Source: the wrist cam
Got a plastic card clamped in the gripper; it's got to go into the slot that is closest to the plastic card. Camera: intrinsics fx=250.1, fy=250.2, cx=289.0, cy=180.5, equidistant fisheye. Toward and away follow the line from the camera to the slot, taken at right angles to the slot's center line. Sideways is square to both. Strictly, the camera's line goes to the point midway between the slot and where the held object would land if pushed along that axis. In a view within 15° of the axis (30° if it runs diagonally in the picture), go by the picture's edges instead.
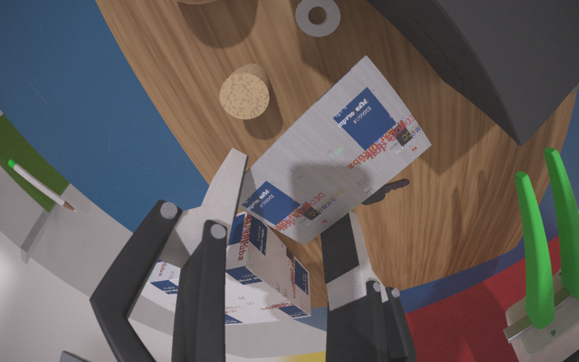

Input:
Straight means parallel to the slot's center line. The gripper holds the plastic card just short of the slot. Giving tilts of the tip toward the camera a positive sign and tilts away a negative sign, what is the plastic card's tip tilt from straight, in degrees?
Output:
-10°
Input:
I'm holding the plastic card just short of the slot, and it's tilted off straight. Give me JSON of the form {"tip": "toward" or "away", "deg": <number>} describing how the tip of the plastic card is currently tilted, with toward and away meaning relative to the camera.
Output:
{"tip": "away", "deg": 10}
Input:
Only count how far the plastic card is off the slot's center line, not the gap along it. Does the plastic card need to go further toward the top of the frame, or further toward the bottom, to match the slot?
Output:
Further toward the bottom
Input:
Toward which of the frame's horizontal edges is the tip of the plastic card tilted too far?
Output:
Toward the bottom edge
